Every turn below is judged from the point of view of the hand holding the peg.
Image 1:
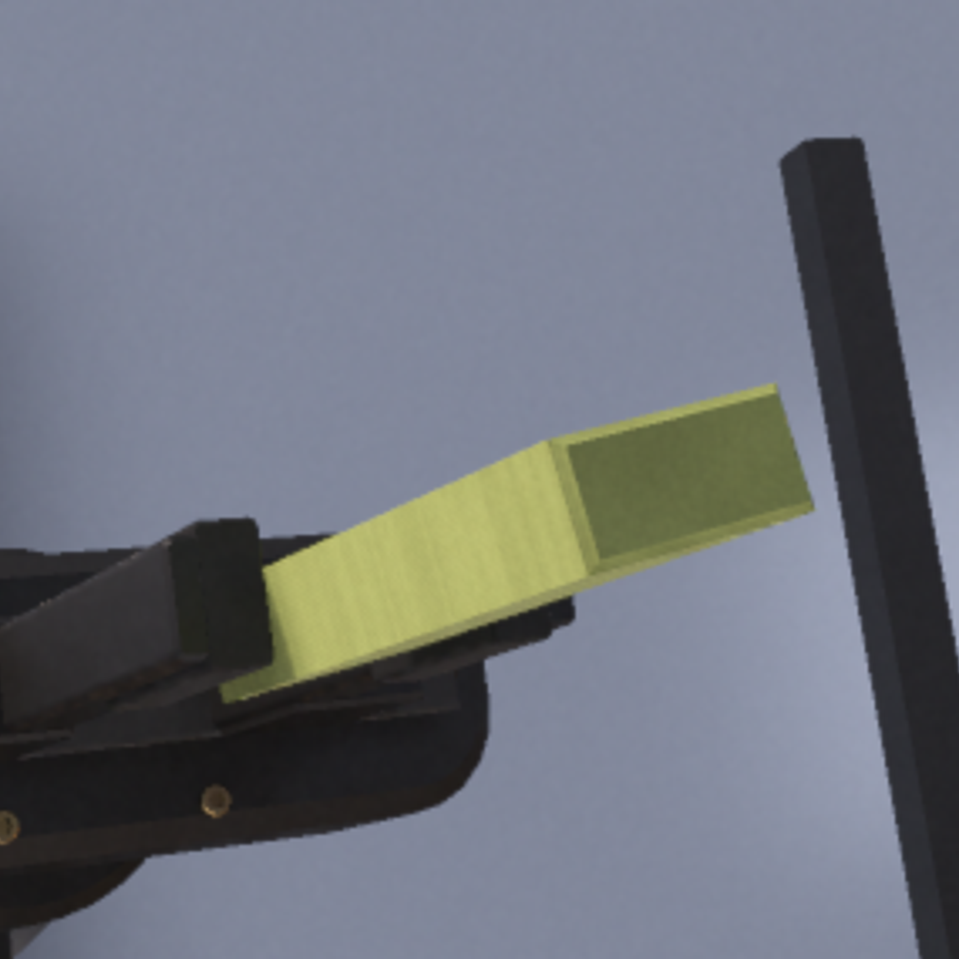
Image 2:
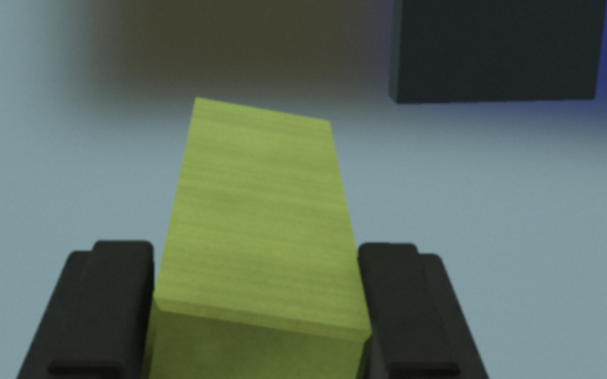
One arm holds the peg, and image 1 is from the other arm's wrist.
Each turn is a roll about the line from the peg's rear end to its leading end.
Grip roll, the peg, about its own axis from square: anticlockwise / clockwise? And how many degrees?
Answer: clockwise, 9.6°
